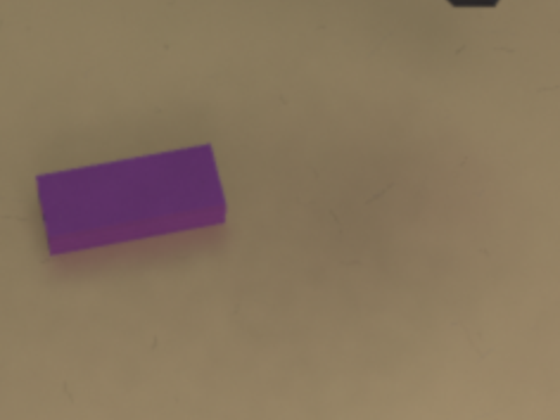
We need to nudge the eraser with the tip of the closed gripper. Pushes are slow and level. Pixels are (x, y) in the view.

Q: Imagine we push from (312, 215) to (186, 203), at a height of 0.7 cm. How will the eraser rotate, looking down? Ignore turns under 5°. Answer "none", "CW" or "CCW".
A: none
